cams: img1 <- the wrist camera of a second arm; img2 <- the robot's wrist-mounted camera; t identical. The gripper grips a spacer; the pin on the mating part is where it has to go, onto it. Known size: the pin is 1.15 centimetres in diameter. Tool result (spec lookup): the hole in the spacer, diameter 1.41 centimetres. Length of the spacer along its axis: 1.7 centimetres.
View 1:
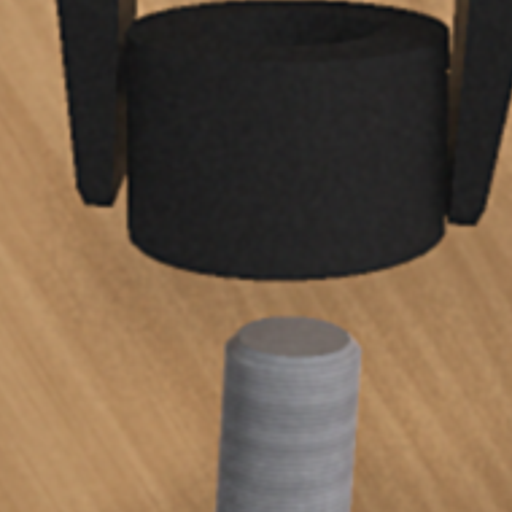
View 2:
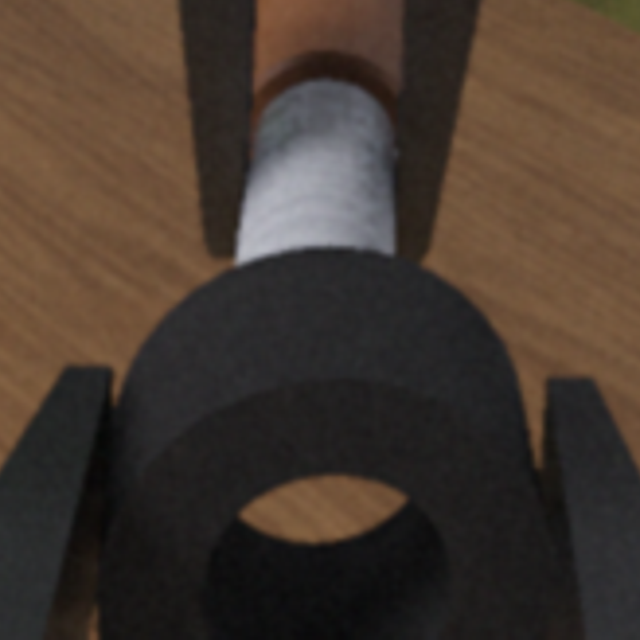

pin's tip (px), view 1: (294, 336)
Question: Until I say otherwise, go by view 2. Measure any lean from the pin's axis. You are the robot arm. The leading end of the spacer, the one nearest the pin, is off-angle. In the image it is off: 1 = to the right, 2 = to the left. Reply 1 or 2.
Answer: 2
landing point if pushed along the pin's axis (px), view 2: (324, 357)
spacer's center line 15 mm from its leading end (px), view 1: (289, 49)
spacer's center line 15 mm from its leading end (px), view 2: (326, 574)
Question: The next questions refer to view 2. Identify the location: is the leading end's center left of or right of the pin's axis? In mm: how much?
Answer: right, 1.0 mm
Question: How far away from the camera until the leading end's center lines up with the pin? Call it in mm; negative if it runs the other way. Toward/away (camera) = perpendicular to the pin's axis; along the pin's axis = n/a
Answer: 3.0
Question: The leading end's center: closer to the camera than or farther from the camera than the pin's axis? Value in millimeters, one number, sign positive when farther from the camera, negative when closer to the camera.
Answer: -3.0
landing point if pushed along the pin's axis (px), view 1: (280, 348)
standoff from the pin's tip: 10.1 mm
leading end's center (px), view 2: (319, 437)
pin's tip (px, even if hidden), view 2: (306, 400)
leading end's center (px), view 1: (288, 230)
